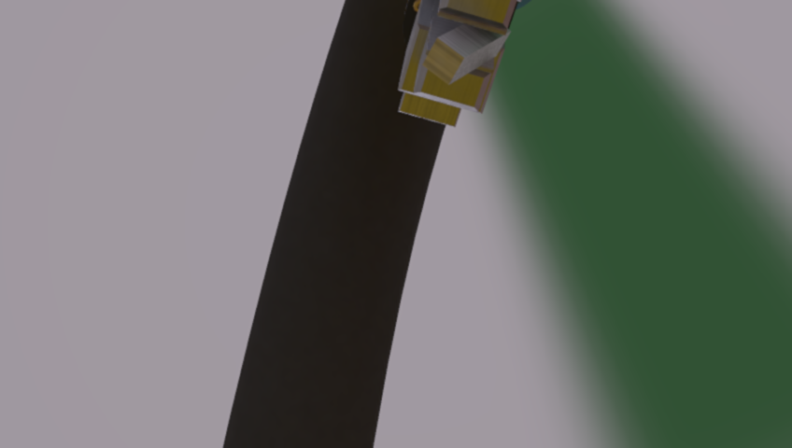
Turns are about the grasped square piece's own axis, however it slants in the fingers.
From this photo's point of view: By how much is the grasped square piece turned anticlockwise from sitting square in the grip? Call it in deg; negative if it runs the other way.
-11
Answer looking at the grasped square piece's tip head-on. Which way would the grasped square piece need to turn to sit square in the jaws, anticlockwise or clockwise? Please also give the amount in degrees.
anticlockwise, 11 deg
